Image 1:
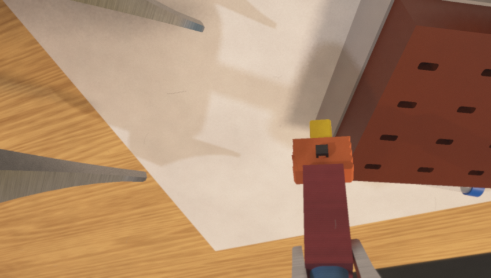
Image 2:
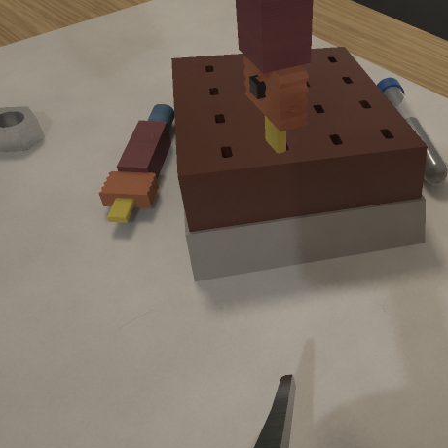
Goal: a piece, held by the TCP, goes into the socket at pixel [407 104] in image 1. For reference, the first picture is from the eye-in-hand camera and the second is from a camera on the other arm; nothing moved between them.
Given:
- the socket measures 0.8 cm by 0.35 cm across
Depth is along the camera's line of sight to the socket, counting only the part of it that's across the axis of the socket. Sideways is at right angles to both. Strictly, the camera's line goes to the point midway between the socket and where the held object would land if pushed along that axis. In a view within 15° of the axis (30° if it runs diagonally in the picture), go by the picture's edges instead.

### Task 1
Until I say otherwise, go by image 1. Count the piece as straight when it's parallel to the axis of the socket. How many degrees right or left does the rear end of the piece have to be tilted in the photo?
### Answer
8° right.
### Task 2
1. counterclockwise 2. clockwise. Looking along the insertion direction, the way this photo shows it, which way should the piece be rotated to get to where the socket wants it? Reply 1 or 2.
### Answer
2
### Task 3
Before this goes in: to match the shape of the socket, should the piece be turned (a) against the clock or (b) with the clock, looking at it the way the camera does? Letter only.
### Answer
b
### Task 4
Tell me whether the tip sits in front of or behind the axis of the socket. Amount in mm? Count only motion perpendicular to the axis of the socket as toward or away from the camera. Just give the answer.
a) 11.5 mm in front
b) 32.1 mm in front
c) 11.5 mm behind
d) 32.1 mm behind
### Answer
b
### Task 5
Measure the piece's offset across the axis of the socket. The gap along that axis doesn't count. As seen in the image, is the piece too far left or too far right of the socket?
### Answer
Too far left
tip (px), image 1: (320, 122)
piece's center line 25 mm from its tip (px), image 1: (323, 179)
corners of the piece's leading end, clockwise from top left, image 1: (309, 120), (330, 119), (330, 124), (309, 125)
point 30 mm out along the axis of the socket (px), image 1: (433, 159)
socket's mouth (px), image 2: (282, 145)
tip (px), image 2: (275, 145)
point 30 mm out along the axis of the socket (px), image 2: (277, 60)
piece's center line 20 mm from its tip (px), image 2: (274, 72)
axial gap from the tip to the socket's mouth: 23.9 mm
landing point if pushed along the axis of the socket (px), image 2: (281, 221)
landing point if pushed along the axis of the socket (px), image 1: (308, 79)
